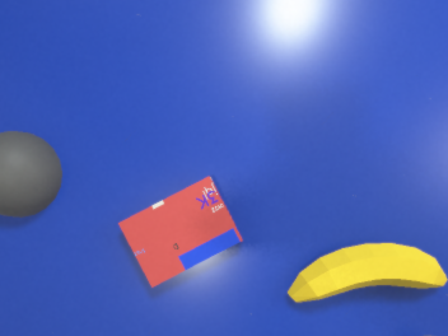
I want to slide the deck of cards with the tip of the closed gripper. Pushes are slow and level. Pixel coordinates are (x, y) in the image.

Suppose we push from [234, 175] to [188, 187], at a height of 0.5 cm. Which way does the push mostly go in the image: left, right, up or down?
left

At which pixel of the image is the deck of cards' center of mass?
[182, 231]

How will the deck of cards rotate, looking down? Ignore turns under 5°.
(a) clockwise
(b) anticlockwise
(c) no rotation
b
